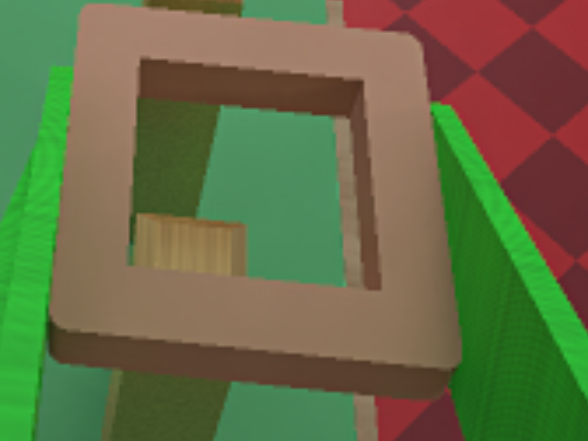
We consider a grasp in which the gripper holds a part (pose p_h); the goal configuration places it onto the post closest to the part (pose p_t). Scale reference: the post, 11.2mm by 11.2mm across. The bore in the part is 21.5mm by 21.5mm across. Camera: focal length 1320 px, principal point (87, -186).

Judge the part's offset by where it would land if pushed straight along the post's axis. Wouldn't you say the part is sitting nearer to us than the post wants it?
No
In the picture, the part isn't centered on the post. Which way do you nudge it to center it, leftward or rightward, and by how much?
Leftward, 3.3 mm
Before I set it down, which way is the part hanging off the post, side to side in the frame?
Right
